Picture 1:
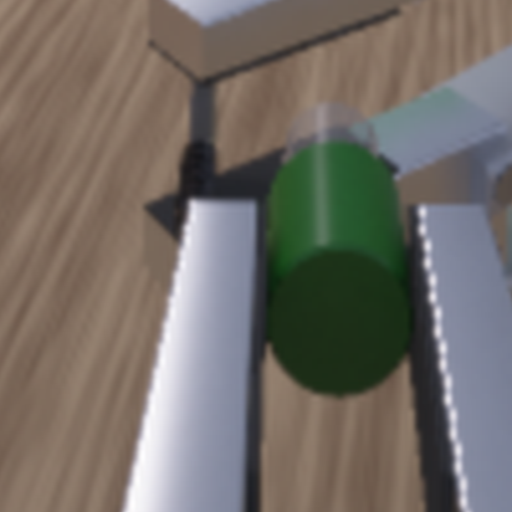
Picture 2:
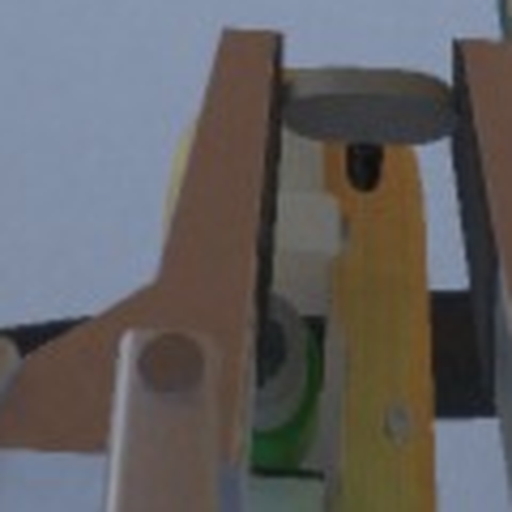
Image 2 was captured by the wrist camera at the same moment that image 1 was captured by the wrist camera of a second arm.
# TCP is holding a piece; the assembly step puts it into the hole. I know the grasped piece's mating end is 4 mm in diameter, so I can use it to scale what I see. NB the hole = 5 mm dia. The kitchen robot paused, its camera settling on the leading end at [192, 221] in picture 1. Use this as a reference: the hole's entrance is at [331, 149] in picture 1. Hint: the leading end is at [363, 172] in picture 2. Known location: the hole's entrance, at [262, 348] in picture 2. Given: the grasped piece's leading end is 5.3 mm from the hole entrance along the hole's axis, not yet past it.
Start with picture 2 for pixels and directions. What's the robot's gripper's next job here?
Move the piece 10.7 mm left and 13.4 mm toward the bottom of the picture. Then push it straight in.
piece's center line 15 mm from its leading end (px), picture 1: [202, 136]
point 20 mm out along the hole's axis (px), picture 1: [327, 46]
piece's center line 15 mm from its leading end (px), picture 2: [367, 115]
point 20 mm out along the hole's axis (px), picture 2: [258, 285]
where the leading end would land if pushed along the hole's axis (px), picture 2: [362, 190]
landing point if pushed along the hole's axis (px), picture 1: [187, 255]
